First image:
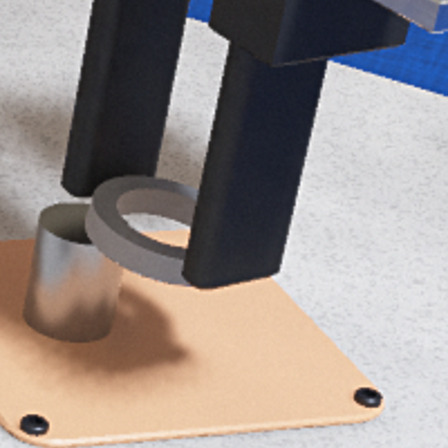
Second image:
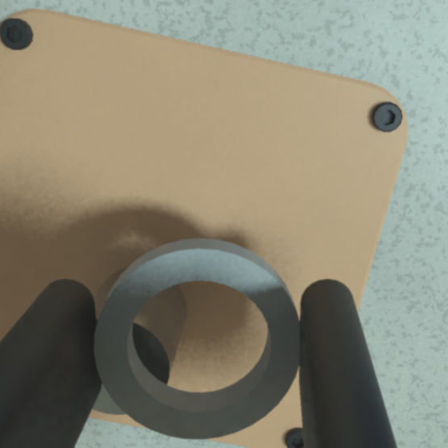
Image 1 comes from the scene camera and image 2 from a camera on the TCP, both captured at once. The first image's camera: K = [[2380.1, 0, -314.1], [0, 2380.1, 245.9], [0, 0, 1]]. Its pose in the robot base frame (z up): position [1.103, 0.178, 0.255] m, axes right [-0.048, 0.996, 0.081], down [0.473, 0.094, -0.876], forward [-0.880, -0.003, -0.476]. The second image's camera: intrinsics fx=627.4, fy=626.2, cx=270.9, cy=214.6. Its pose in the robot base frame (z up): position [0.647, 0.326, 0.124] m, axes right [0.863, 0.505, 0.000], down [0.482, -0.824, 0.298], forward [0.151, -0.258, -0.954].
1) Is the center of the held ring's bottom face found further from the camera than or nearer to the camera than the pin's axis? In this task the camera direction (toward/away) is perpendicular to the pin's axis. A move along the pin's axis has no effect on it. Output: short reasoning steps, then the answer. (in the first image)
The first image: leading end at (162, 243), pin at (84, 223)
The second image: leading end at (200, 331), pin at (114, 367)
Let g be the gap along the axis, d the offset away from the first image's camera, and s the offset to the right in the first image
s ≈ 16.5 mm
In the first image it looks -1.2 mm out along the axis: 0.89 g + 0.45 d - 0.01 s = -1.2
In the second image it looks 10.7 mm across the axis (right is positive): -0.96 d + 0.28 s = 10.7
Solving: g = 2.0 mm, d = -6.3 mm
Answer: nearer

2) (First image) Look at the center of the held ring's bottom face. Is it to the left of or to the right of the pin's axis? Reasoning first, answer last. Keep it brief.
Leading end at (162, 243), pin at (84, 223)
Gap along the axis ≈ 2.0 mm
Pushed straight on, it lands at (160, 251)
Its miss has a component of 79.8 px to the right
Scale that way ≈ 4.82 px/mm
Offset = 79.8 / 4.82 = 16.6 mm
Answer: right

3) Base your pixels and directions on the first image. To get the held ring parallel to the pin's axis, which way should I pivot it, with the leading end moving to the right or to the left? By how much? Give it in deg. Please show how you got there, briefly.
Leading end at (162, 243)
10 mm back along its center line: (176, 202)
If it were straight, that would be at (171, 200)
The difference has a component of 5.3 px to the right
At about 4.94 px/mm, that's 5.3 / 4.94 = 1.1 mm
Its tail end leans asin(1.1 / 10) = 6° that way, so its leading end points to the left
Answer: right, 6°

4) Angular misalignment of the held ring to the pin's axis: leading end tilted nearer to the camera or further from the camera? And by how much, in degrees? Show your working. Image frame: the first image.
Leading end at (162, 243)
10 mm back along its center line: (176, 202)
If it were straight, that would be at (171, 200)
The difference has a component of 0.6 px nearer to the camera
At about 2.11 px/mm, that's 0.6 / 2.11 = 0.3 mm
Its tail end leans asin(0.3 / 10) = 2° that way, so its leading end points further from the camera
Answer: further, 2°
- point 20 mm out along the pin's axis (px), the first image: (100, 139)
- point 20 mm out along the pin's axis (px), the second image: (82, 439)
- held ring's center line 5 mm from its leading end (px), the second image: (200, 344)
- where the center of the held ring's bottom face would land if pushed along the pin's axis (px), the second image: (201, 326)

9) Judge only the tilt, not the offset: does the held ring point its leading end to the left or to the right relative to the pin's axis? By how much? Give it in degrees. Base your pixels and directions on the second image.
left, 4°
